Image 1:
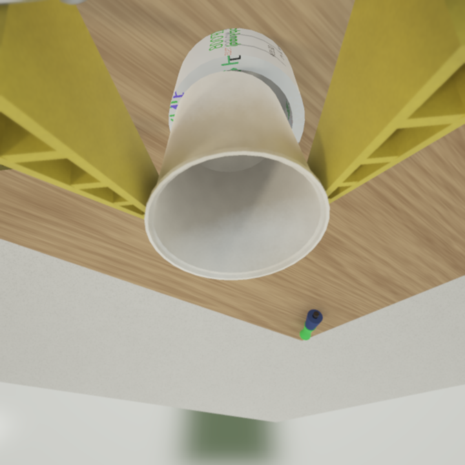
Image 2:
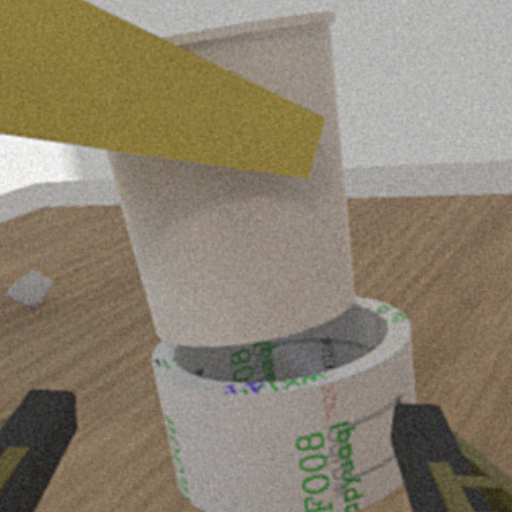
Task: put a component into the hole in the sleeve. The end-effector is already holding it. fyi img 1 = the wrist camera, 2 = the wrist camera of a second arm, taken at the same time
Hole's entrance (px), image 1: [236, 128]
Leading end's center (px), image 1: [229, 128]
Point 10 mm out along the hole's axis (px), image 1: [236, 138]
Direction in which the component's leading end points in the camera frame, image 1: [-0.05, -0.74, 0.67]
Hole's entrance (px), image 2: [280, 337]
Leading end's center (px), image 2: [254, 310]
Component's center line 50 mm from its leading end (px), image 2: [220, 121]
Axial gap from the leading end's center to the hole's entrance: 10.7 mm
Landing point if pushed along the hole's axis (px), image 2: [260, 346]
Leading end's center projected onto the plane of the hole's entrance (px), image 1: [229, 117]
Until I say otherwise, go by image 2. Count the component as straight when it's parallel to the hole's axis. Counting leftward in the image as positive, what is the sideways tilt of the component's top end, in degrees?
2°
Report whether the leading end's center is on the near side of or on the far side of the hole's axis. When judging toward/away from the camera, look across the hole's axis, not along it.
Near side
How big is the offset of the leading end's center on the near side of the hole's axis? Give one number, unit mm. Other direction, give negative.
4.7
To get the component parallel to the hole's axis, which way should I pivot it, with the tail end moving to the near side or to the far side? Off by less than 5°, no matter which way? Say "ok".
ok
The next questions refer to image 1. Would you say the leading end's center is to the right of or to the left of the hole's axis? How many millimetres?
Left, 3.9 mm
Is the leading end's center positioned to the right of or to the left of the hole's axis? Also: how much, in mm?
Left, 3.9 mm
